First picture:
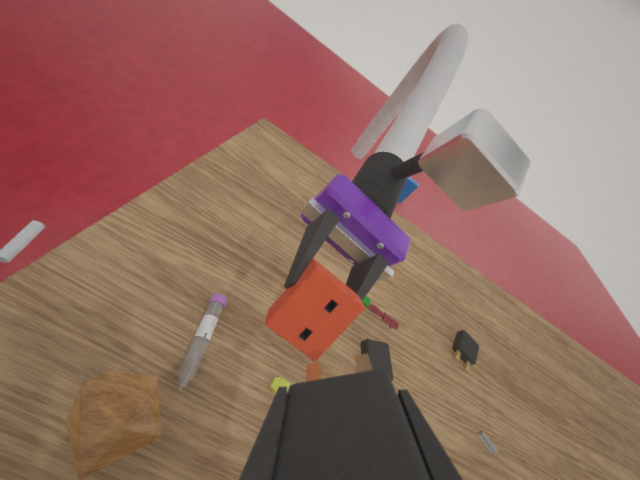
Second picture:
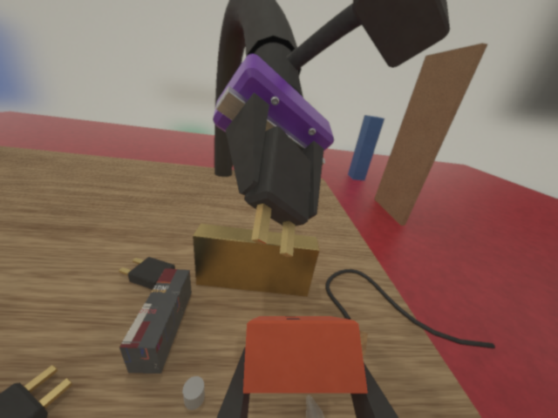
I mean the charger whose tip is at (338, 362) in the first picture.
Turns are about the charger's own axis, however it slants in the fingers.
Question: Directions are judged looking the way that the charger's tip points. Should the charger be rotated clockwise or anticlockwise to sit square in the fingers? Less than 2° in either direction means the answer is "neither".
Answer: clockwise

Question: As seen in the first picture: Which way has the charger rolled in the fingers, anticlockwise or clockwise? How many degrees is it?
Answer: anticlockwise, 12°
